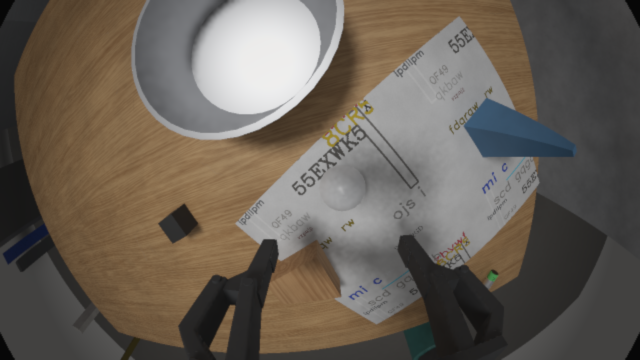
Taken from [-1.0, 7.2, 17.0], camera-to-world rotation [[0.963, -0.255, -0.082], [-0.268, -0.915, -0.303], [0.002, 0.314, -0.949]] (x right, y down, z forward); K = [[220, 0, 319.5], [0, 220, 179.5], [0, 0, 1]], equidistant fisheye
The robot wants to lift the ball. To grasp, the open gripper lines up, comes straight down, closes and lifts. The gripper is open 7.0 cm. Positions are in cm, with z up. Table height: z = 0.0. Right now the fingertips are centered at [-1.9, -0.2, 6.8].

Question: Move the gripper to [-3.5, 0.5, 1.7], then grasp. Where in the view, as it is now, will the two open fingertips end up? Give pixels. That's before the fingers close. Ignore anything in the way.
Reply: [267, 206] and [357, 204]

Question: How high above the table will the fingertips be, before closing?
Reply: 1.7 cm

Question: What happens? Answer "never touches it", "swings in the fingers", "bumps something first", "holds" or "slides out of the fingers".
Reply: bumps something first
